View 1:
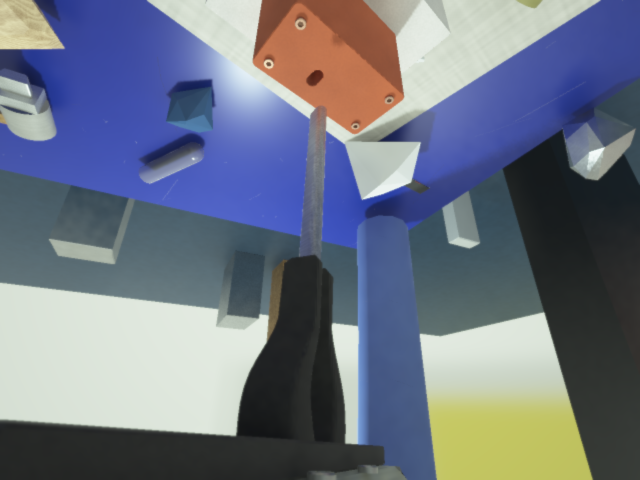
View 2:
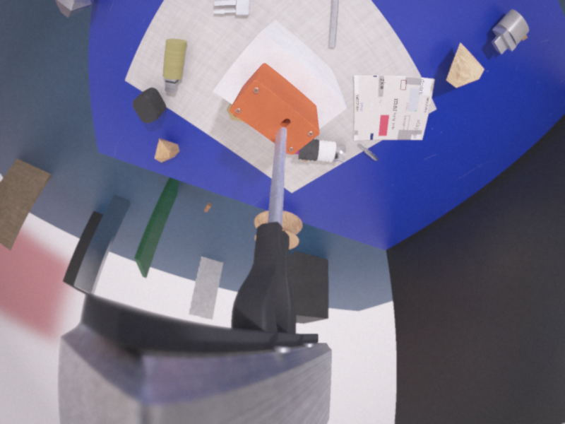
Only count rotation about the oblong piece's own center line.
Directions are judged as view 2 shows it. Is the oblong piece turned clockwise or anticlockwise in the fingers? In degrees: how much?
31° anticlockwise

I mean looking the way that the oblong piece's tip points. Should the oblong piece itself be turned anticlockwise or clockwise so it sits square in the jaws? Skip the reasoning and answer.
Clockwise

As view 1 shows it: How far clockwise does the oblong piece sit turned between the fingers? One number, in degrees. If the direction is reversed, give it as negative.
-31

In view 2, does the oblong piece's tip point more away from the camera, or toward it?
Away

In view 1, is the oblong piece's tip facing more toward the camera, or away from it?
Away

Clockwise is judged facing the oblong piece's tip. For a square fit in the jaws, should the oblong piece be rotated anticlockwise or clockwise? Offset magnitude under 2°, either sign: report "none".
Anticlockwise
